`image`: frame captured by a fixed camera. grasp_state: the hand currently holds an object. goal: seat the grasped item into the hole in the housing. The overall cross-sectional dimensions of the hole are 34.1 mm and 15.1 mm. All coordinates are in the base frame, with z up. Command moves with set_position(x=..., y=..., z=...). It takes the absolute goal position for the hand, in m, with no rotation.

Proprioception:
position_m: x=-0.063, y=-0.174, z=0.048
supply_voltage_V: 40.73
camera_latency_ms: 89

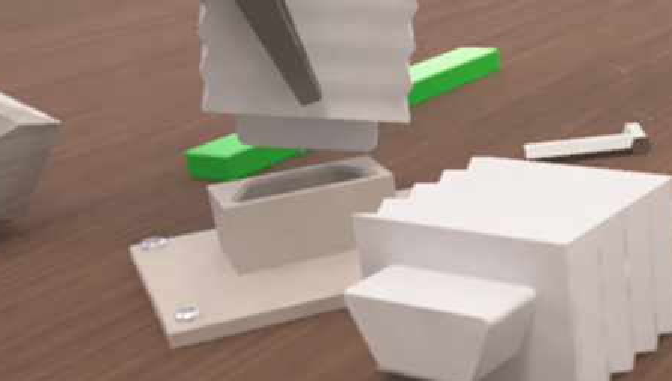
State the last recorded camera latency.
89 ms
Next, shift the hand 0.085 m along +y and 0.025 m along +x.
set_position(x=-0.038, y=-0.089, z=0.048)
